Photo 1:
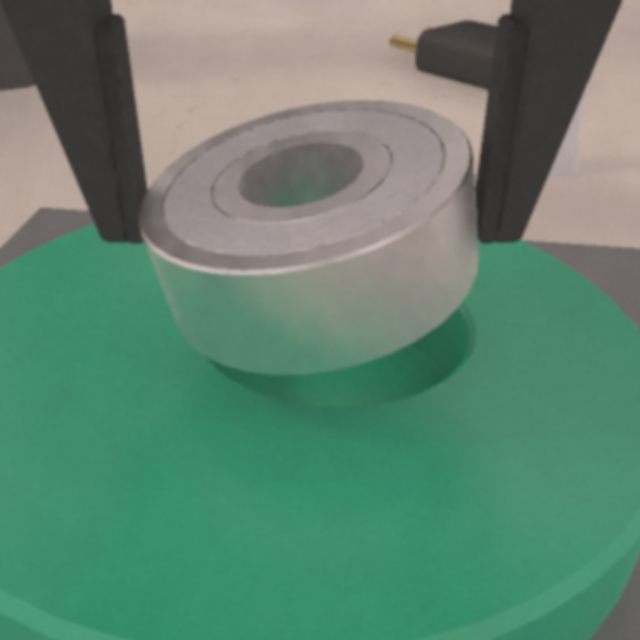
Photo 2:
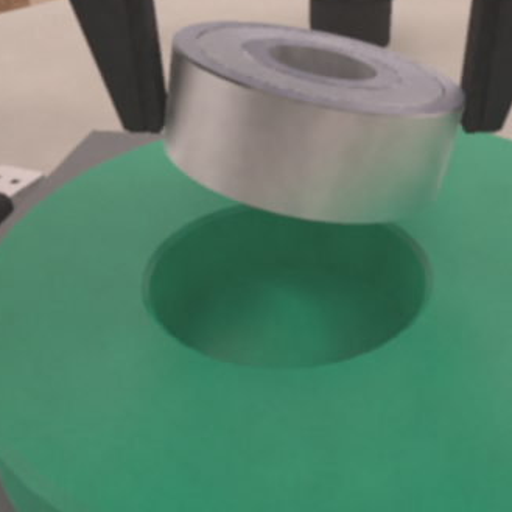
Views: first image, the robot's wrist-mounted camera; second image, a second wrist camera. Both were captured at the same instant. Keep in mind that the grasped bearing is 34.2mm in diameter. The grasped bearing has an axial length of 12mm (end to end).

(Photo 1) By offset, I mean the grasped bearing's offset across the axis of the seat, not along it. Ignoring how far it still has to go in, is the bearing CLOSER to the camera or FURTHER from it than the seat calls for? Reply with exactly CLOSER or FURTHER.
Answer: CLOSER

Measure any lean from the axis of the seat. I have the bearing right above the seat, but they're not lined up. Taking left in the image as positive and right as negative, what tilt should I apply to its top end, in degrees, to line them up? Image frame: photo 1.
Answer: -11°

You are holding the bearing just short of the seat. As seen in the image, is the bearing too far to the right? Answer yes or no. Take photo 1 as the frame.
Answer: No

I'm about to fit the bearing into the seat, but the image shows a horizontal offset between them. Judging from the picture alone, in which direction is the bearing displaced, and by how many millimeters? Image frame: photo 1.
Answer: Left, 1.8 mm.

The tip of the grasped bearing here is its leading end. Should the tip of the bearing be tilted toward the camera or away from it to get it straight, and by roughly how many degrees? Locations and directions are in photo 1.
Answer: Toward the camera, 5°

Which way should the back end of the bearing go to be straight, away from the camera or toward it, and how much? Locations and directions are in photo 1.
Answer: Away from the camera, 5 degrees.
